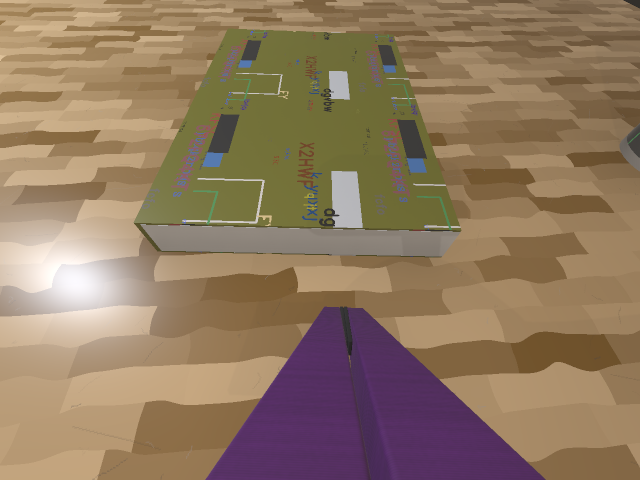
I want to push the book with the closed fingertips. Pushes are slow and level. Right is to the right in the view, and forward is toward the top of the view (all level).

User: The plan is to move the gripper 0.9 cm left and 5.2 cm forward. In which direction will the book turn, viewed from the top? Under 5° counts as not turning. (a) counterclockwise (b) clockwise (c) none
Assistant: c

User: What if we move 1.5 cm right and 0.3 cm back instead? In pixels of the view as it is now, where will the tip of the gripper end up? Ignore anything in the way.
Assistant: (386, 322)

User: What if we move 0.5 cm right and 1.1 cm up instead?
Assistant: (362, 301)
